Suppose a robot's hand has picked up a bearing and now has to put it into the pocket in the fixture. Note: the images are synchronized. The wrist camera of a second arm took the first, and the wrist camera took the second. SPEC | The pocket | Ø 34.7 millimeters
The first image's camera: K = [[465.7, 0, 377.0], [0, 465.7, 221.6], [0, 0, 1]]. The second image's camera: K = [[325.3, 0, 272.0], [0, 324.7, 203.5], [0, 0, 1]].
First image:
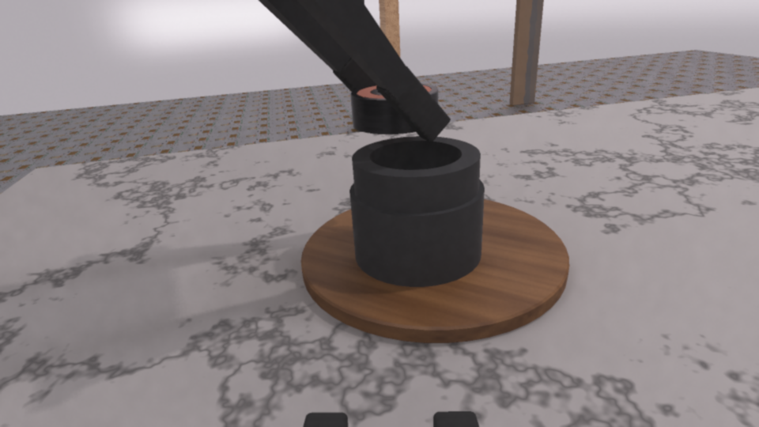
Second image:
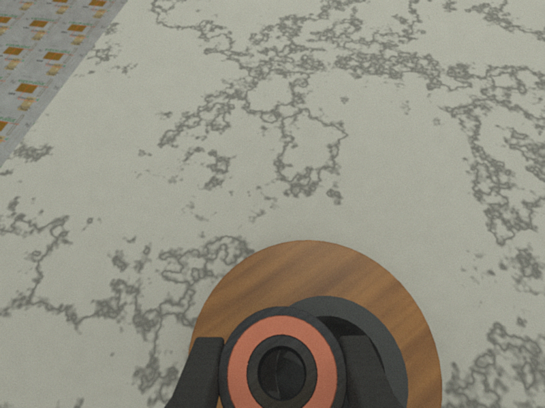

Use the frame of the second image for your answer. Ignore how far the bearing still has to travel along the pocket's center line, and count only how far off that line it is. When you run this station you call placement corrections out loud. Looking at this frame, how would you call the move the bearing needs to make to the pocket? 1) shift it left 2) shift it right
2
